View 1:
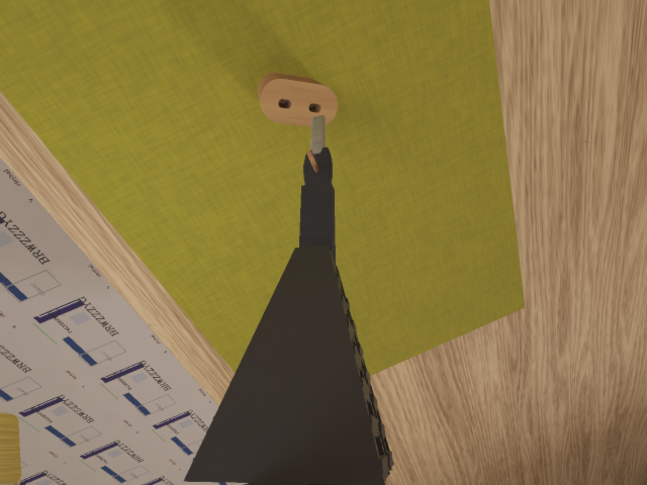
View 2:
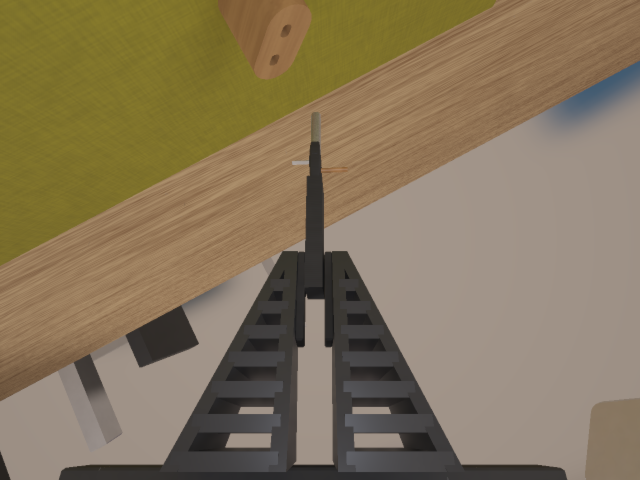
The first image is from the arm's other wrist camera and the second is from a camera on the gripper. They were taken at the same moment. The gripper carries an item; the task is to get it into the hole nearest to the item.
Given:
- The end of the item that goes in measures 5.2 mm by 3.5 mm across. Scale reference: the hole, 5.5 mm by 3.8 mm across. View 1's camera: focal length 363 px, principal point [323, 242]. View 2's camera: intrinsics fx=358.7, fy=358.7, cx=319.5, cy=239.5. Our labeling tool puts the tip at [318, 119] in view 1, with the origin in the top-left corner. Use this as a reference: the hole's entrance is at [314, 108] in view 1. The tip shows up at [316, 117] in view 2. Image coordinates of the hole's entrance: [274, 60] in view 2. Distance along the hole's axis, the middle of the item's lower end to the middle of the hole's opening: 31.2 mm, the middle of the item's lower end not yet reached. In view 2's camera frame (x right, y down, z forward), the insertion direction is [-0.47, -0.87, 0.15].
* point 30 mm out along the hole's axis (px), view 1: [328, 120]
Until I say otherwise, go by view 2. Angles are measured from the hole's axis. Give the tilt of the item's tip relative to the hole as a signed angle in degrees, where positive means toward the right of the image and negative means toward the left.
+21.2°
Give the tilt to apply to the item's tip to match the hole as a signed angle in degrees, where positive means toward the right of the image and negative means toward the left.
-21.2°
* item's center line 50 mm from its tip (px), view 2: [315, 231]
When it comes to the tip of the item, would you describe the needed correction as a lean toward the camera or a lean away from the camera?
Toward
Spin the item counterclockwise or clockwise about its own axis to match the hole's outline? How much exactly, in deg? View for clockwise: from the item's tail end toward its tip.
clockwise, 27.3°
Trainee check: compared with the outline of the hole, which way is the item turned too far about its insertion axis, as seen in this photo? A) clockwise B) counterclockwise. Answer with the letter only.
B
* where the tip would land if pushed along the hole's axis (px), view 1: [305, 106]
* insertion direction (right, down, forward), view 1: [-0.19, -0.48, 0.86]
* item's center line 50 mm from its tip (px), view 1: [317, 234]
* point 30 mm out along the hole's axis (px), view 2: [309, 121]
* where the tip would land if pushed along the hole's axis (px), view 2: [278, 51]
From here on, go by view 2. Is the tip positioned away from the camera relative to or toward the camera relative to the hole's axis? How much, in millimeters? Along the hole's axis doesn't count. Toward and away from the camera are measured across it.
toward, 2.9 mm
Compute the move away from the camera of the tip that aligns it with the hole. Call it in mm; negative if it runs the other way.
2.9
